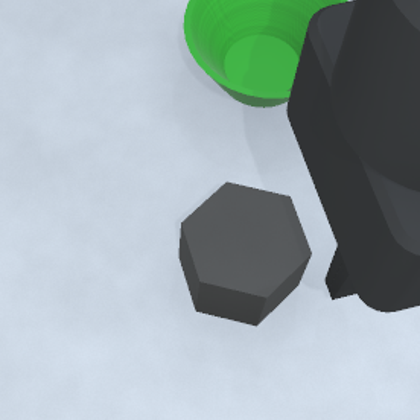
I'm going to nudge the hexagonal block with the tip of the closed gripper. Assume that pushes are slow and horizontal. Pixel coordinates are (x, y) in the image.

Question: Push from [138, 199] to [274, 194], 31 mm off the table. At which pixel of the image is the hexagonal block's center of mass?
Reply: [241, 255]

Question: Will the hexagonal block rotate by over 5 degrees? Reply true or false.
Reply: true
